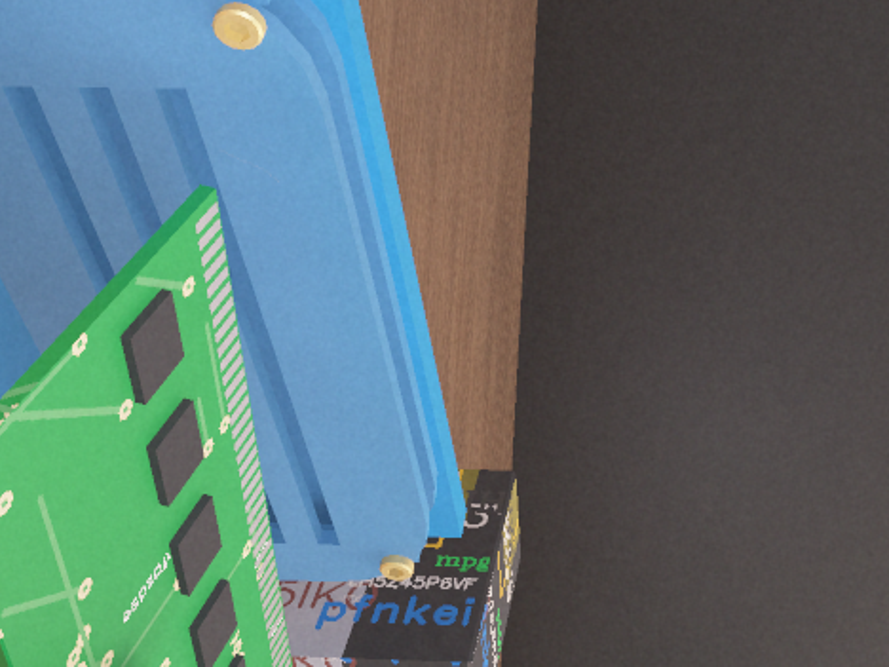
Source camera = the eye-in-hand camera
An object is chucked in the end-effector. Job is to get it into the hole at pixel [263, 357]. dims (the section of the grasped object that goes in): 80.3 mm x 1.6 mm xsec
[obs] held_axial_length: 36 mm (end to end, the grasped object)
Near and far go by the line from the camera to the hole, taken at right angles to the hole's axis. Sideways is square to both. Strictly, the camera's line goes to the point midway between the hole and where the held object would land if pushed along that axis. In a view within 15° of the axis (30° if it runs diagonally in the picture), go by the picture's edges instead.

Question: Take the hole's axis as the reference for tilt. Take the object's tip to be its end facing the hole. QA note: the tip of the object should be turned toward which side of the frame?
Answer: Left
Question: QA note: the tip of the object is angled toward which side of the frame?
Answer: Right
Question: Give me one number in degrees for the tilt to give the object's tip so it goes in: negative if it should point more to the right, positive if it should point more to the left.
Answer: +14°
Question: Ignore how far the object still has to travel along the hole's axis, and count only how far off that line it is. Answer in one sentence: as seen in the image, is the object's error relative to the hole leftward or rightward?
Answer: Its error is rightward.
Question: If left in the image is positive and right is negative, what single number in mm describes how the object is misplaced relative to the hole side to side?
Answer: -3.2 mm
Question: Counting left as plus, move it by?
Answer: 3.2 mm
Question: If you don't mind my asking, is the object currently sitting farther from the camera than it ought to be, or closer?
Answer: farther
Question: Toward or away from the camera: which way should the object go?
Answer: Toward the camera
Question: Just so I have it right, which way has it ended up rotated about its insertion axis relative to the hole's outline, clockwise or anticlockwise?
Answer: Clockwise
